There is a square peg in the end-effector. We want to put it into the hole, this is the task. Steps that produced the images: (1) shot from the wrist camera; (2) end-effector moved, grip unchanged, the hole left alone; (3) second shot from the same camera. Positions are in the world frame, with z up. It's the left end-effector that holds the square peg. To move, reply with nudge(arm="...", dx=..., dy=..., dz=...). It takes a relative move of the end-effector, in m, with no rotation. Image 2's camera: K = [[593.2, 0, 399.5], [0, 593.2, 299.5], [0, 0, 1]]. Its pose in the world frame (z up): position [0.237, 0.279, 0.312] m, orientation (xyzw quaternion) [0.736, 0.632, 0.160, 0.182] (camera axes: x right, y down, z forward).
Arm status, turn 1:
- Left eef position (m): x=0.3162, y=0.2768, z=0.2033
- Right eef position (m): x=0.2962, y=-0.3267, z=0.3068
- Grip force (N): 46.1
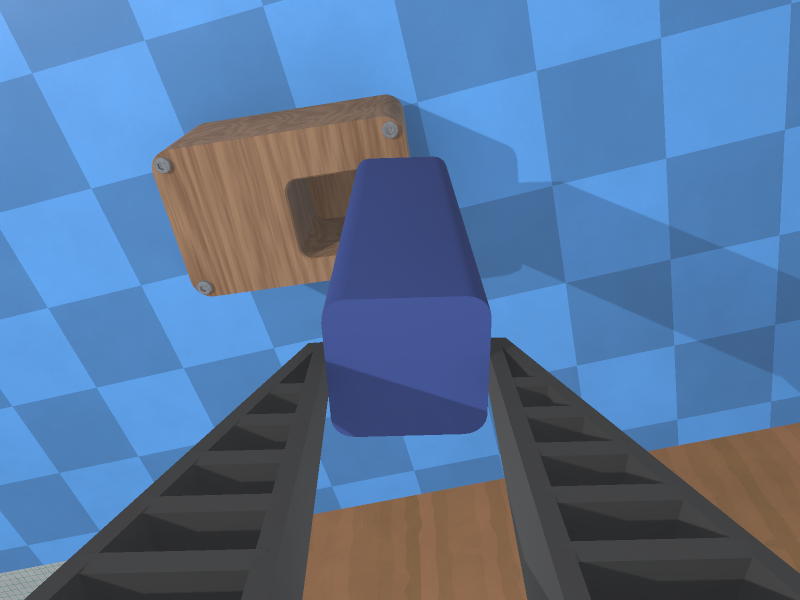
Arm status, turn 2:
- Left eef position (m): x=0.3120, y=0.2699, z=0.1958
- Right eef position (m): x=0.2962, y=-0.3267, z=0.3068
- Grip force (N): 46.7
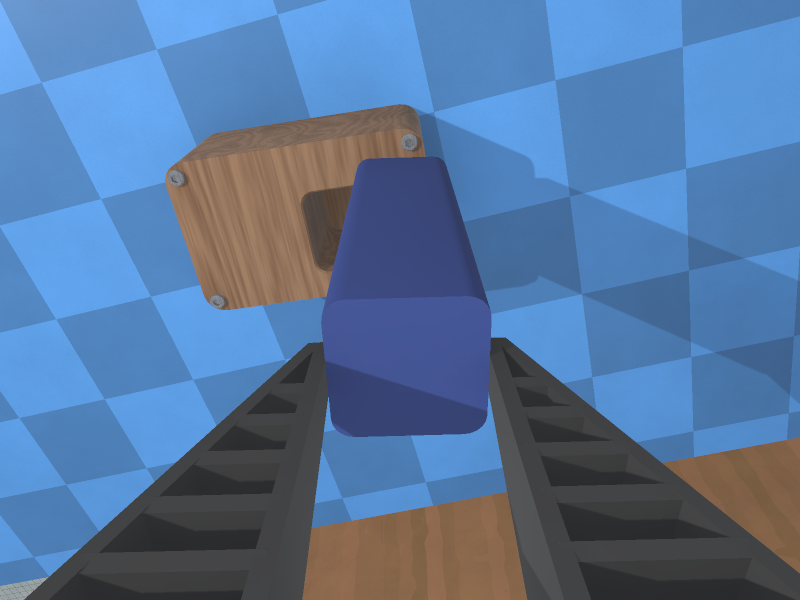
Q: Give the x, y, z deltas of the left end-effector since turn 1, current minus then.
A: x=-0.0042, y=-0.0069, z=-0.0075
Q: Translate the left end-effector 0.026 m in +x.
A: nudge(arm="left", dx=0.0260, dy=0.0000, dz=0.0000)
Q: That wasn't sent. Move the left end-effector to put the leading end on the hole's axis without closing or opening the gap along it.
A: nudge(arm="left", dx=0.0094, dy=-0.0230, dz=0.0000)
